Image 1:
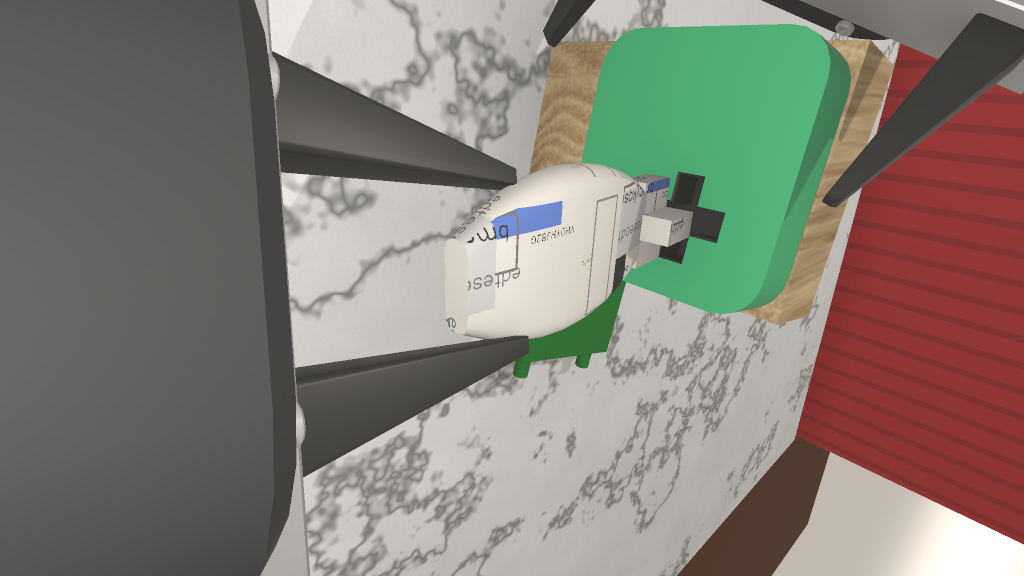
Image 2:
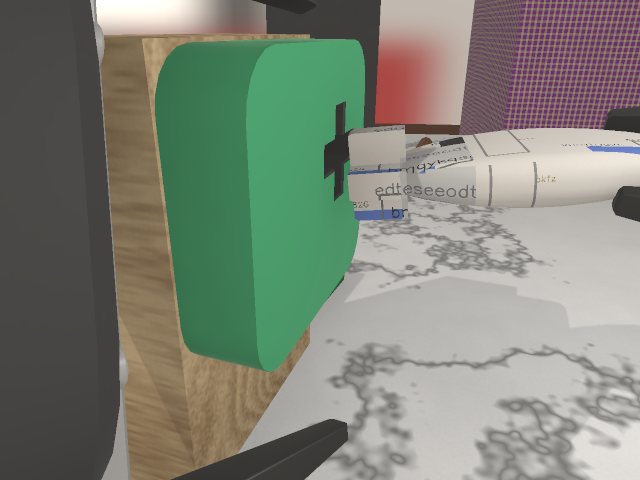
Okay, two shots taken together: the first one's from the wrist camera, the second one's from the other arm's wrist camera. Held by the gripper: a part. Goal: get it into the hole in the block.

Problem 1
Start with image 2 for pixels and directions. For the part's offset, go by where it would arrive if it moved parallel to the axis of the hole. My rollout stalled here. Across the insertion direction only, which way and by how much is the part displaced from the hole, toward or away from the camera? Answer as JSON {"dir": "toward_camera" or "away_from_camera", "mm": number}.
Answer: {"dir": "away_from_camera", "mm": 2.5}
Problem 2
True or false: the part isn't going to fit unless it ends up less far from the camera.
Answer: True
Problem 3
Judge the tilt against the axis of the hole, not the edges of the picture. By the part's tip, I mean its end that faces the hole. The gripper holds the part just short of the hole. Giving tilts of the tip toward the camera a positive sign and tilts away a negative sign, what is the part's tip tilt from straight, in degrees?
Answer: +9°
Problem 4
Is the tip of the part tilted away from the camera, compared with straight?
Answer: No
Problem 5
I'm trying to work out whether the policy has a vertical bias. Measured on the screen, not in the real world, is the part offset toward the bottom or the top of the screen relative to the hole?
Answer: Bottom
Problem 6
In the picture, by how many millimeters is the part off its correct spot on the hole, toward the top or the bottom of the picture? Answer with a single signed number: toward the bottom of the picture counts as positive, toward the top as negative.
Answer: +5.8 mm
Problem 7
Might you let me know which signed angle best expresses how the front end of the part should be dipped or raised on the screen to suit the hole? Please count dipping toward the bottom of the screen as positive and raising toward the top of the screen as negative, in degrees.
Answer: -9°
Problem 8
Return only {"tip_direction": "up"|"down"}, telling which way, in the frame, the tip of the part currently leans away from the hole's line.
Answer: {"tip_direction": "down"}
